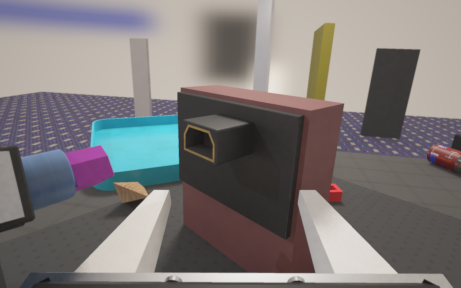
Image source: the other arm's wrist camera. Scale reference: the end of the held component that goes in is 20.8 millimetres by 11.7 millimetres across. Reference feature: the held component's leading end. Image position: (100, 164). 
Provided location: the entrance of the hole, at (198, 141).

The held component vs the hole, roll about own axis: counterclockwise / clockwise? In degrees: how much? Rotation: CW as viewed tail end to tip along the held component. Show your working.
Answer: Across its tip, its midline runs from (95, 149) to (106, 179)
Matched to the hole, that would run from (98, 150) to (103, 179)
So it's rolled about 30° counterclockwise
Final answer: 30° counterclockwise
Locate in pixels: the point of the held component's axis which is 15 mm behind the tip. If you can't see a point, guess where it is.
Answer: (54, 177)
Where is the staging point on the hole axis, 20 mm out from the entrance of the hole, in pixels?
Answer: (161, 150)
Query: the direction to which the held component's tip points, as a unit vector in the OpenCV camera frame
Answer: [0.70, -0.23, 0.67]
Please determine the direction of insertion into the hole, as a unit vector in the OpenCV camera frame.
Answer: [0.71, -0.19, 0.68]
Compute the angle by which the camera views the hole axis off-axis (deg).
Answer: 54
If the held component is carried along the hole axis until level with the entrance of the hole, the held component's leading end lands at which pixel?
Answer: (198, 141)
